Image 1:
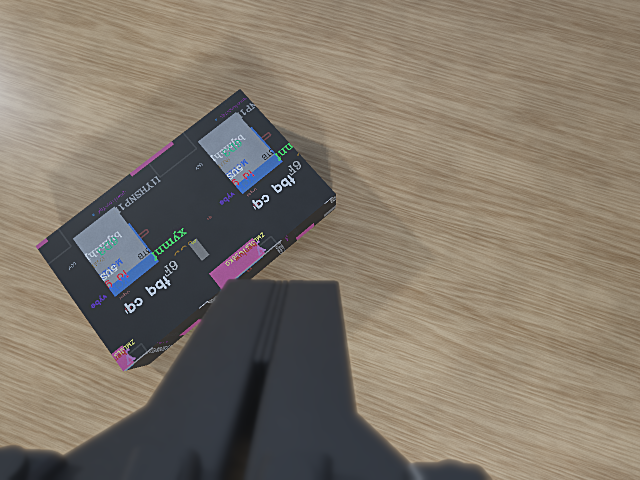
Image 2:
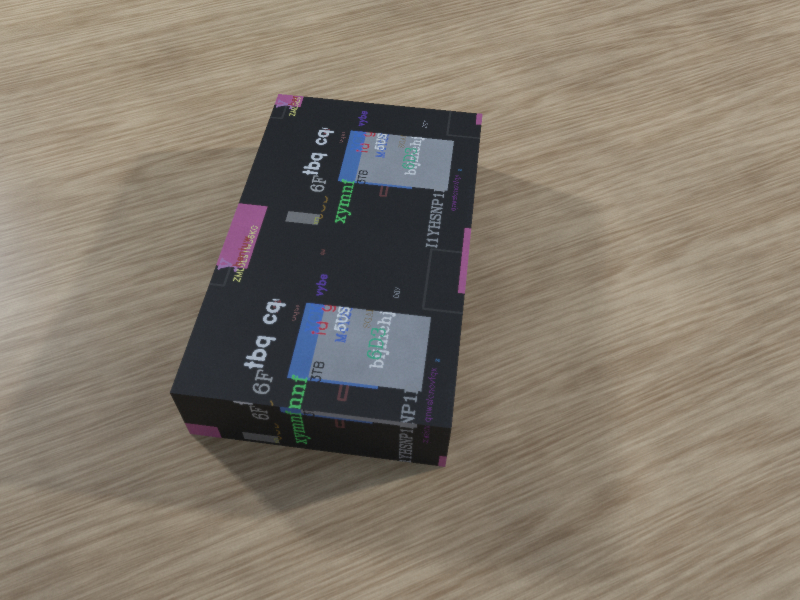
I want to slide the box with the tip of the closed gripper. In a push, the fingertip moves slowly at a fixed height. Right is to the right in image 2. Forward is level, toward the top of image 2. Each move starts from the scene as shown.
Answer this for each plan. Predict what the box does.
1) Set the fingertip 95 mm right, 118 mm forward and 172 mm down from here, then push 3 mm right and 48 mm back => It slides along with almost no turn.
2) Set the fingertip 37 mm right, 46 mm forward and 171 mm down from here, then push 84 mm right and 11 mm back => It slides, and turns clockwise by about 35° (seen from above).
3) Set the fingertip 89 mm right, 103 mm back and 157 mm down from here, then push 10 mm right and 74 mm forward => It slides along with almost no turn.
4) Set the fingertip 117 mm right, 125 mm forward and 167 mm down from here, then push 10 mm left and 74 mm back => It slides along with almost no turn.
